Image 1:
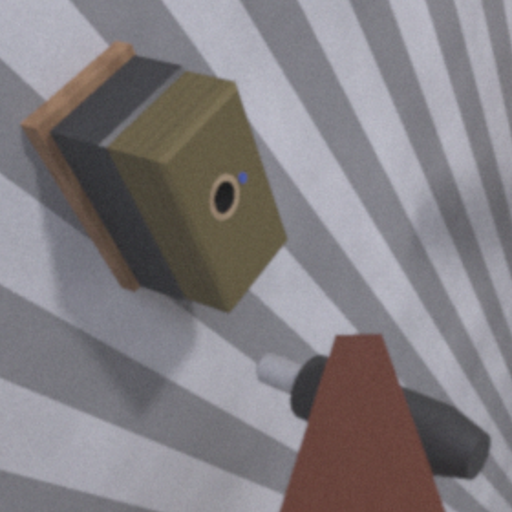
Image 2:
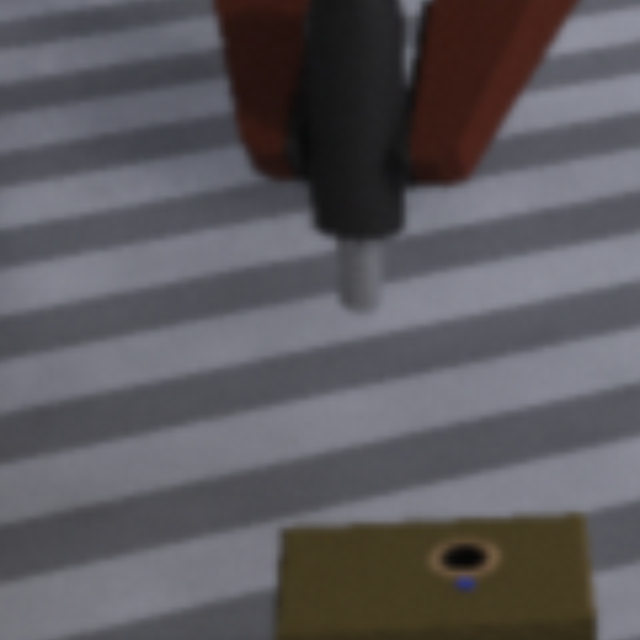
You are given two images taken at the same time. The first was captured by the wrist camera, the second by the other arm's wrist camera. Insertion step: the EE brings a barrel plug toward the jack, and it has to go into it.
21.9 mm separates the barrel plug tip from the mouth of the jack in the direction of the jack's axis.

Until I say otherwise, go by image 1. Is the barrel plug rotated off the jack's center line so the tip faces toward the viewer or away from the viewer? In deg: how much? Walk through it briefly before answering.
If it were straight, the barrel plug would be seen about 59° from end-on
It's seen about 54° from end-on
Its rear end leans 59 - 54 = 5° toward the viewer, so its tip points away from the viewer
Answer: Away, 5 deg
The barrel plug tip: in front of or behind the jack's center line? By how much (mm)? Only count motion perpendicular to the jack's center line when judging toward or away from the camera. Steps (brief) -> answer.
Image 1: tip at [263, 366], jack at [224, 197]
Image 2: tip at [360, 307], jack at [464, 558]
Let g be the gap along the axis, d the offset away from image 1's camera, and s the offset downward in image 1
s ≈ 27.1 mm
In image 1 it looks 12.7 mm out along the axis: 0.8 g + 0.6 d - 0.07 s = 12.7
In image 2 it looks 32.2 mm out along the axis: 0.84 g - 0.3 d + 0.46 s = 32.2
Solving: g = 21.8 mm, d = -4.7 mm
Answer: In front, 4.7 mm
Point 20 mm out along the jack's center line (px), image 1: [313, 222]
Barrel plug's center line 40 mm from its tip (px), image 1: [459, 448]
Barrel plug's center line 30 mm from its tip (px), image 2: [355, 69]
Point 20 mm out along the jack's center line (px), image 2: [454, 416]
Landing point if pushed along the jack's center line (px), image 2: [374, 457]
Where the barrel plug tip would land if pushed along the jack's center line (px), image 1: [167, 330]
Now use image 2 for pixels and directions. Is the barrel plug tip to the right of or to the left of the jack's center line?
Left
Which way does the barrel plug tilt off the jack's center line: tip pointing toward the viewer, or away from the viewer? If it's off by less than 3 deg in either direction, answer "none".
Toward
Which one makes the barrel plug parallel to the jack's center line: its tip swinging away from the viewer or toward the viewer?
Away
